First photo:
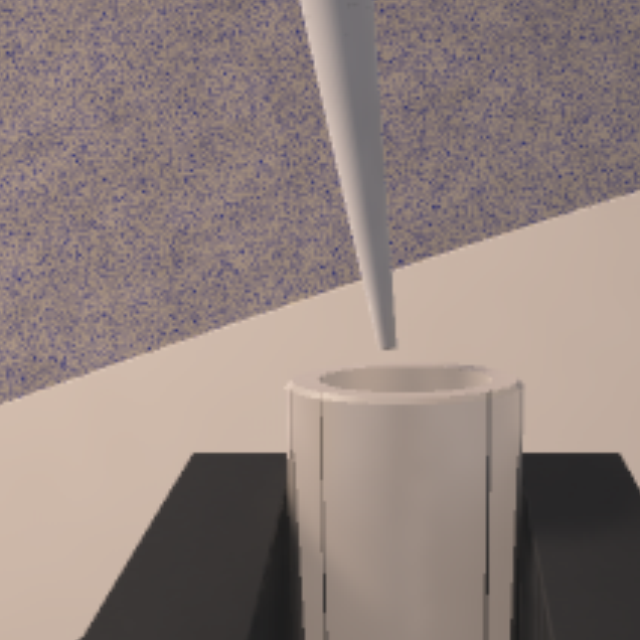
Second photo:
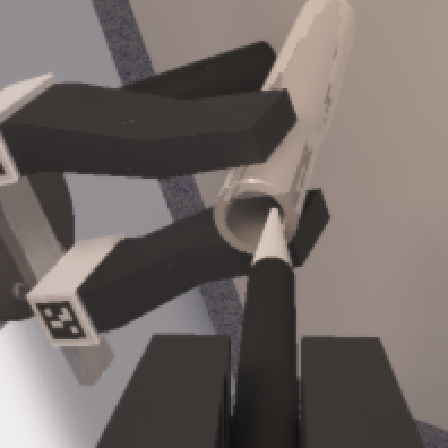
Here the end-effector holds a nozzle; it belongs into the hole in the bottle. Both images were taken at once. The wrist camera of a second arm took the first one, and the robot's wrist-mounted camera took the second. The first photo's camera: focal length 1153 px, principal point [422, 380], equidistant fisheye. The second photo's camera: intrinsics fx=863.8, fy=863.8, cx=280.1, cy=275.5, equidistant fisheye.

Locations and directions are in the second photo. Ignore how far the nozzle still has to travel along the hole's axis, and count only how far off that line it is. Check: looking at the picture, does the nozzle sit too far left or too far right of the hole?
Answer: Too far right

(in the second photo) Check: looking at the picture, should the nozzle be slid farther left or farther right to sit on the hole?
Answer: Farther left

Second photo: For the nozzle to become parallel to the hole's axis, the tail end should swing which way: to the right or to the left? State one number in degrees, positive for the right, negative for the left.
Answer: -4

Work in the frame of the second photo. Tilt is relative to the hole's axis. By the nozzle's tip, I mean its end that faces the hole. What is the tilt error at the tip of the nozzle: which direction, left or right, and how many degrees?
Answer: Left, 4°

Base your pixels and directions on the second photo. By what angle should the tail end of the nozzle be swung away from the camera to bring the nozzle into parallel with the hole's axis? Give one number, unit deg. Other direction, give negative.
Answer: 14

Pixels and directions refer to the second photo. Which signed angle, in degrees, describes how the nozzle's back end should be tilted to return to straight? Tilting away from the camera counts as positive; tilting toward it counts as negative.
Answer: +14°

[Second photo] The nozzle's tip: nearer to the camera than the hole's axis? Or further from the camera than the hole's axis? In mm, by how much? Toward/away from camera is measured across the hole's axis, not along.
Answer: 4 mm nearer

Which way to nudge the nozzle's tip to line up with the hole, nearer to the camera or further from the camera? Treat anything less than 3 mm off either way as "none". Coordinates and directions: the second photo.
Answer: Further

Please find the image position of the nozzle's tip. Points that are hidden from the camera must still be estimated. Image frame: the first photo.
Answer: [387, 349]

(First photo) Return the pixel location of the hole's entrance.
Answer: [404, 378]

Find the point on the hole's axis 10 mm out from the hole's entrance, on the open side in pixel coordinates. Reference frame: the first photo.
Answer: [404, 242]

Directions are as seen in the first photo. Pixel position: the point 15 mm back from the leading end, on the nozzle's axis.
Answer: [360, 163]

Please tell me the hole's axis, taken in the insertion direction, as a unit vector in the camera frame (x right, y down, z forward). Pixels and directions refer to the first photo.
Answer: [0.00, 0.99, 0.15]

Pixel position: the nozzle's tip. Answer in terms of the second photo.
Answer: [274, 211]

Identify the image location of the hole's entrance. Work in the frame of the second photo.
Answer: [255, 218]

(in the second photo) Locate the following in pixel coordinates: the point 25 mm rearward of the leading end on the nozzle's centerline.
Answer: [272, 251]

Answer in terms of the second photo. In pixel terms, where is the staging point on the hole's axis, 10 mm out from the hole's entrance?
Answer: [246, 242]

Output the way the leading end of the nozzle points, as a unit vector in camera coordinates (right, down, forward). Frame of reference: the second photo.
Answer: [0.00, -0.35, 0.94]

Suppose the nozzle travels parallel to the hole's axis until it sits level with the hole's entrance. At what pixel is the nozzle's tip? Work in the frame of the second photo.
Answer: [275, 207]

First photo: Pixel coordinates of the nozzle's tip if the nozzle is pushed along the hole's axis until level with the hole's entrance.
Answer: [387, 368]
